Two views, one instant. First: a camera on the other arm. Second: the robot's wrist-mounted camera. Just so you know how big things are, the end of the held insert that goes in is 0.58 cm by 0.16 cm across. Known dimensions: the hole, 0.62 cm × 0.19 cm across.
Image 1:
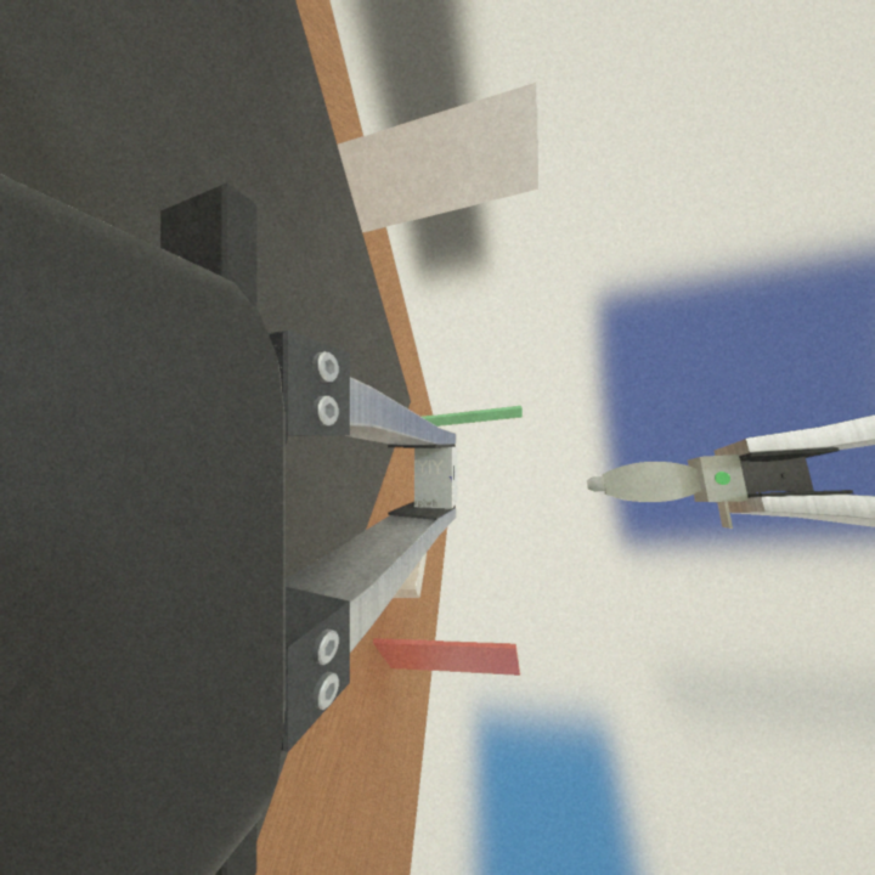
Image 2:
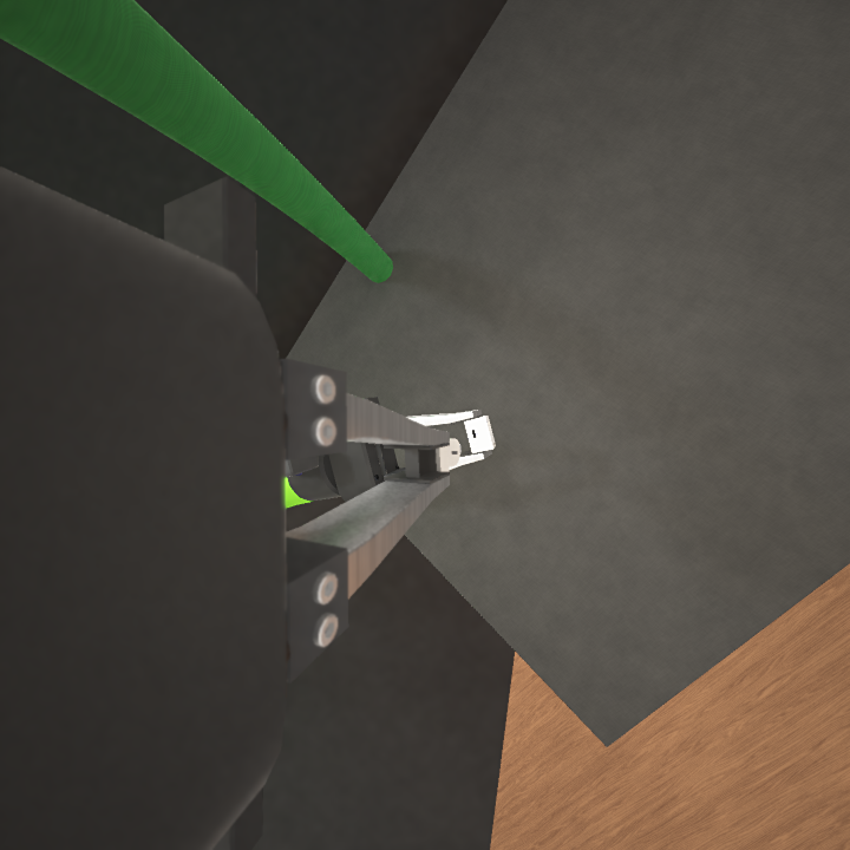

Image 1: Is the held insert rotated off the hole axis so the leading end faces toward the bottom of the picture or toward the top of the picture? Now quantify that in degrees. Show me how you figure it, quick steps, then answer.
Leading end at (587, 484)
50 mm back along its center line: (738, 478)
If it were straight, that would be at (734, 488)
The difference has a component of 10.9 px toward the top of the picture
At about 2.81 px/mm, that's 10.9 / 2.81 = 3.9 mm
Its rear end leans asin(3.9 / 50) = 4° that way, so its leading end points toward the bottom of the picture
Final answer: Down, 4°
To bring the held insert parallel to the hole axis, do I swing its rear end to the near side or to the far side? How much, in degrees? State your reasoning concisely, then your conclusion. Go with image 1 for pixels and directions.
If it were straight, the held insert would be seen about 103° from end-on
It's seen about 99° from end-on
Its rear end leans 103 - 99 = 4° to the near side, so its leading end points to the far side
Final answer: Far side, 4°
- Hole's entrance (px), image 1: (453, 472)
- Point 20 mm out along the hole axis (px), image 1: (501, 473)
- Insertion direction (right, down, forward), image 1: [-0.98, 0.00, 0.20]
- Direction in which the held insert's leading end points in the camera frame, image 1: [-0.96, 0.09, 0.26]
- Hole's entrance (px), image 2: (474, 434)
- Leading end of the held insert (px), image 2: (460, 449)
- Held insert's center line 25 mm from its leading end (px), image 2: (446, 453)
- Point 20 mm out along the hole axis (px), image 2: (469, 437)
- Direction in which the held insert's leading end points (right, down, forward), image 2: [0.39, -0.01, 0.92]
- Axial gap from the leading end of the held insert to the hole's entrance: 53.2 mm
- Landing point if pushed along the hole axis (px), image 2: (475, 438)
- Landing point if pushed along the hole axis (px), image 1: (453, 481)
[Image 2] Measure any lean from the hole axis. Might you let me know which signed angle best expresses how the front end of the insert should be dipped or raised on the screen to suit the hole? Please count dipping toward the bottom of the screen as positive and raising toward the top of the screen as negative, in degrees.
-4°
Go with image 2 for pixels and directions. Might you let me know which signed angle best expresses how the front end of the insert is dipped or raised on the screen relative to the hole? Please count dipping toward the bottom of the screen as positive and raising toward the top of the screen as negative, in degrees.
+4°
